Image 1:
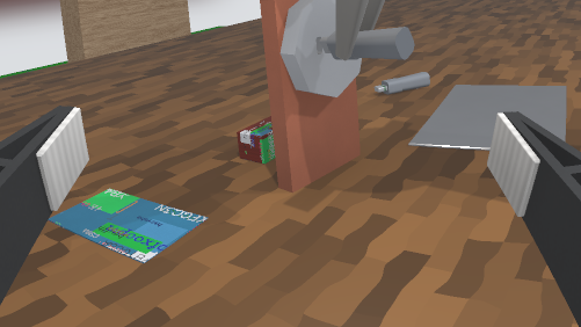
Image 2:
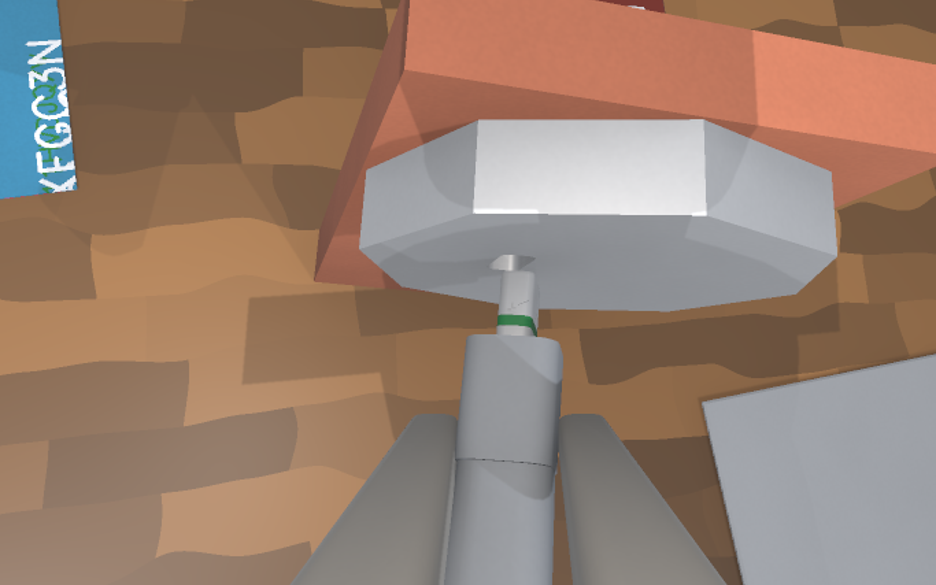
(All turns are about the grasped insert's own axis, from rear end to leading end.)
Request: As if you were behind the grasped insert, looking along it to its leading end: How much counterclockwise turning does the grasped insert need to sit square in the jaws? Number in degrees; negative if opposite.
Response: -7
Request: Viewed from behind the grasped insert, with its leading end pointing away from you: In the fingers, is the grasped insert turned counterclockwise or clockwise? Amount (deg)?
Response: Counterclockwise, 7°
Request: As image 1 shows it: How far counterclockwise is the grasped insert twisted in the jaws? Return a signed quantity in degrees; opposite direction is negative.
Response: 7
